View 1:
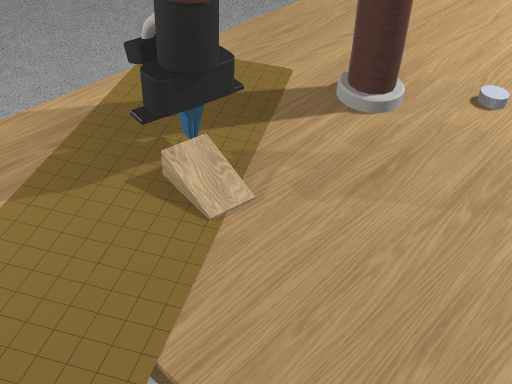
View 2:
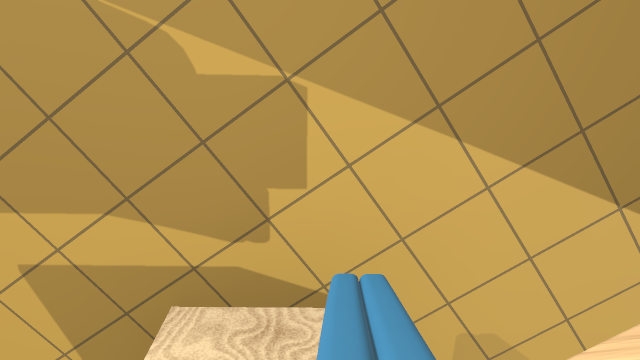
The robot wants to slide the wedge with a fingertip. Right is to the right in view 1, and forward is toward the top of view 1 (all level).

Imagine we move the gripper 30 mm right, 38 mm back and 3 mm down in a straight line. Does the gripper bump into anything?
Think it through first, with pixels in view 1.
Path of the gripper's tip: (190, 134) to (215, 157)
Height above the table: 22 mm to 20 mm
After 10 mm, a finger hits the wedge at (198, 136).
Answer: Yes
